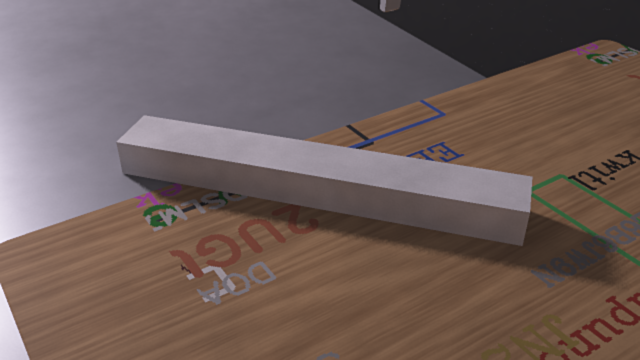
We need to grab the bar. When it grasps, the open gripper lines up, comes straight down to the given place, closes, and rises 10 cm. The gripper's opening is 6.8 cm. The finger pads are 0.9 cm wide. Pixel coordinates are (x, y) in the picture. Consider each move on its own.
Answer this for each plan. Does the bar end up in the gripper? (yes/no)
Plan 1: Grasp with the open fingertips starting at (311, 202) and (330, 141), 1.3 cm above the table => yes
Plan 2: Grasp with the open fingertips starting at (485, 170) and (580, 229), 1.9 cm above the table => no
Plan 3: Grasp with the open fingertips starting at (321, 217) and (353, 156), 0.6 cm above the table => yes
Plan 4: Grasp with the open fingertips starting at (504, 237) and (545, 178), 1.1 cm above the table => no
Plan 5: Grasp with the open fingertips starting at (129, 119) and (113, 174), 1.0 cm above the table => no
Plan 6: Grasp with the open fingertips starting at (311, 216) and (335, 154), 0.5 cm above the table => yes
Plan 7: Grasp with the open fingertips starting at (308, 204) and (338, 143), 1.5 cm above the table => yes
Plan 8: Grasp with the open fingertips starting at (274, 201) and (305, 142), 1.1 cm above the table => yes
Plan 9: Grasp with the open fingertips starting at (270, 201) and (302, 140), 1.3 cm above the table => yes
